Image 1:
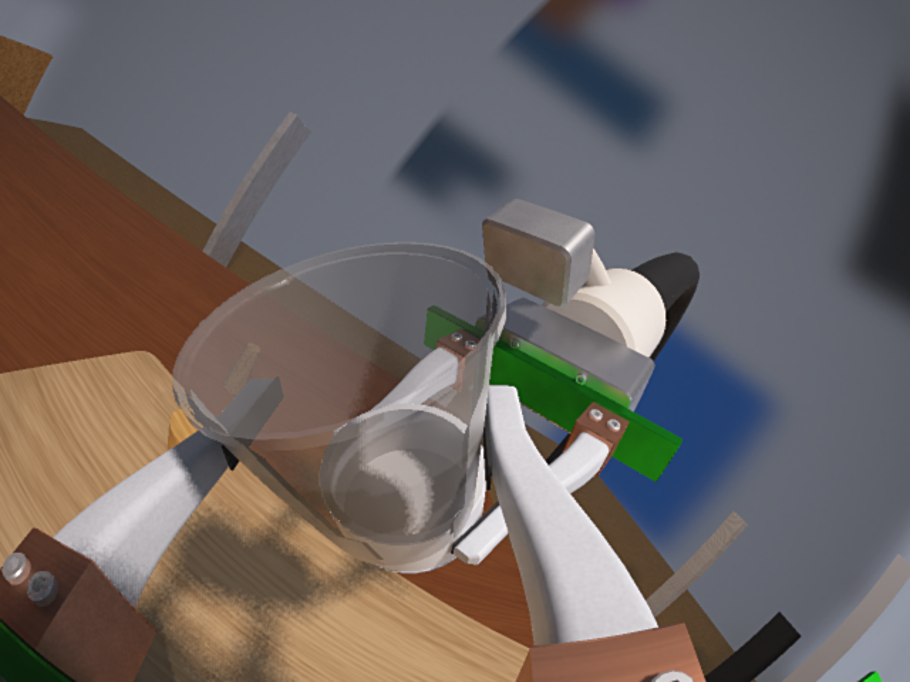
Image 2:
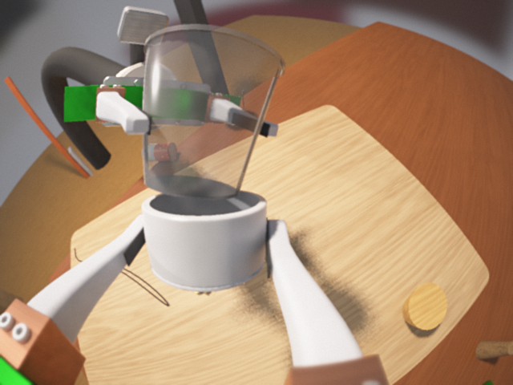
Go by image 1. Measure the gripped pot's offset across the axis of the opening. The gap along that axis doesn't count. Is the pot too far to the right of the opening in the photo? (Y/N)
N

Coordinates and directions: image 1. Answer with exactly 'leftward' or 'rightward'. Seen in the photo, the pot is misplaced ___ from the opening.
leftward

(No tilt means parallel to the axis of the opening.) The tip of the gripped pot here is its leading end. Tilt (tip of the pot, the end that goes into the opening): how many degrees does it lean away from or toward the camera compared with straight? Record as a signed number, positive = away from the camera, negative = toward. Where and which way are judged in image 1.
-7°

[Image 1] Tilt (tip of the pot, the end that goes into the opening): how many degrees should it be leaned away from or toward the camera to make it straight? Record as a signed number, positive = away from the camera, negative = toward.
7°

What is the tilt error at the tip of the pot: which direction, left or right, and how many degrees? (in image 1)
Right, 5°

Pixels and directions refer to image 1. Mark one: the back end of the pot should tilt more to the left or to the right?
right

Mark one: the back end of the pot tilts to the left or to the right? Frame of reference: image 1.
left

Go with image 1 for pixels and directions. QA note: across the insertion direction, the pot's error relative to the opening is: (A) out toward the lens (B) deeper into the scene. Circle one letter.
A

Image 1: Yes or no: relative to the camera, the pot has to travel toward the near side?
No

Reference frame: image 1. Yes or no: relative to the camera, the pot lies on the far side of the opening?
No
